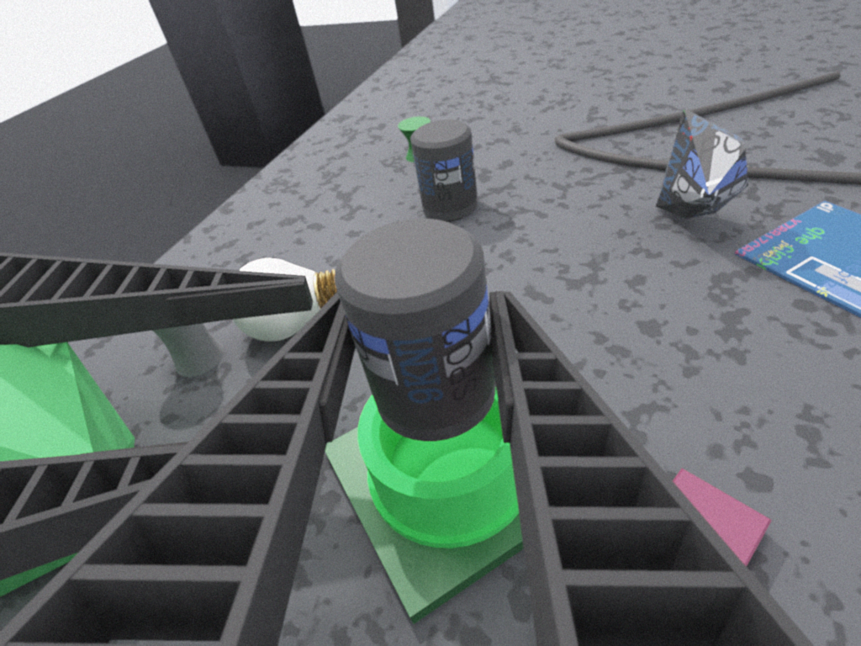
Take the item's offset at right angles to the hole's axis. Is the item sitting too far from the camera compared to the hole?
No
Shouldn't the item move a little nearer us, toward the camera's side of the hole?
No
